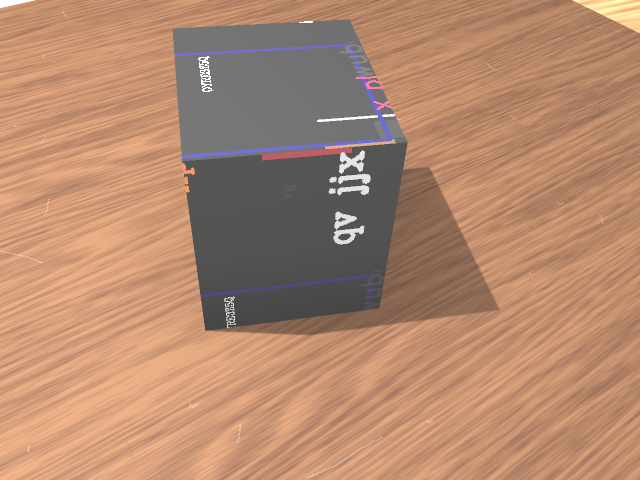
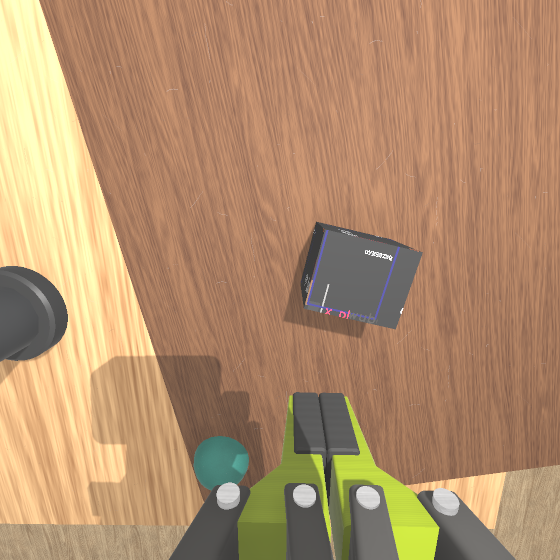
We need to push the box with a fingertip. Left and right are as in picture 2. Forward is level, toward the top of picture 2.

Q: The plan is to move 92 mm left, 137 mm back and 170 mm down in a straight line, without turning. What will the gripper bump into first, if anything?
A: Nothing
